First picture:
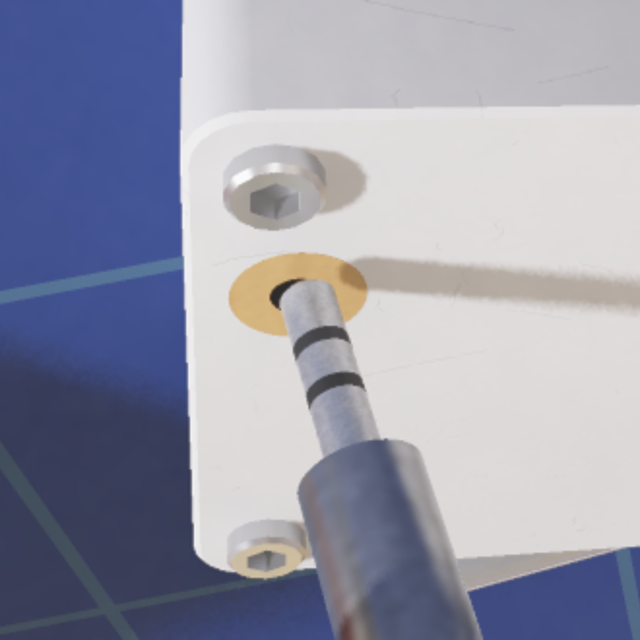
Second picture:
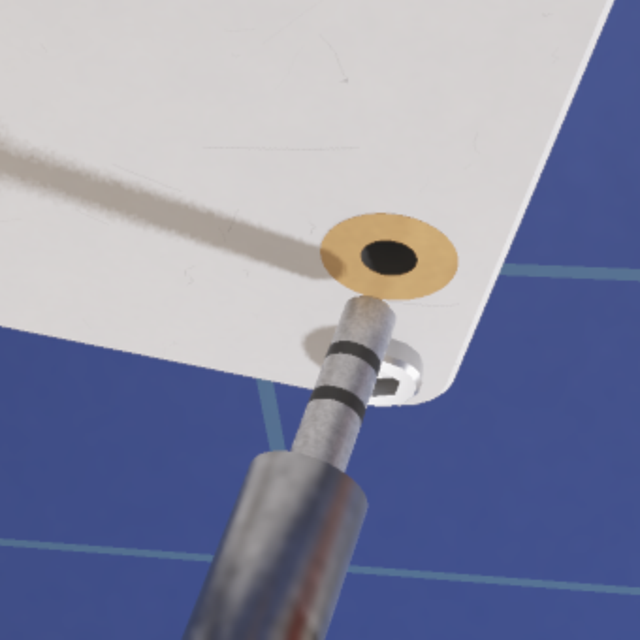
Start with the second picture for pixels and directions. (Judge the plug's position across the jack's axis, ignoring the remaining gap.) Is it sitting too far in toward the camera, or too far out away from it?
Too far out away from it

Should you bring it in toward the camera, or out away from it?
In toward the camera

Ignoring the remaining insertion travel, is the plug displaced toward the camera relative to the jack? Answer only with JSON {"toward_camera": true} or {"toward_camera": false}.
{"toward_camera": false}

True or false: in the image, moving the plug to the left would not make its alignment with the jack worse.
False

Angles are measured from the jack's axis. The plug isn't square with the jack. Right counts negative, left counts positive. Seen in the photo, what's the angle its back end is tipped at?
10.9°
